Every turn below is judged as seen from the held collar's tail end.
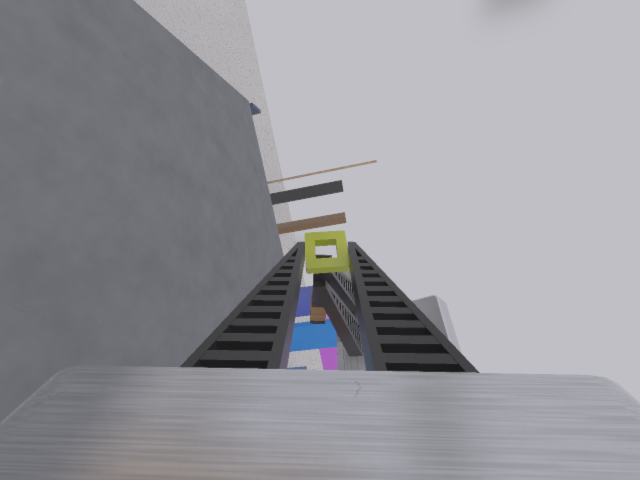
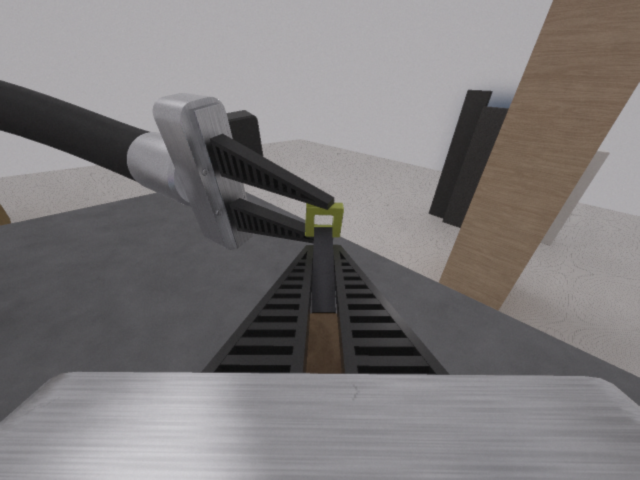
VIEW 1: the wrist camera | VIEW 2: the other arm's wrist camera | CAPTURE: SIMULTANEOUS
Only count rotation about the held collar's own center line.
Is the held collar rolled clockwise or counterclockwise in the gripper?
counterclockwise
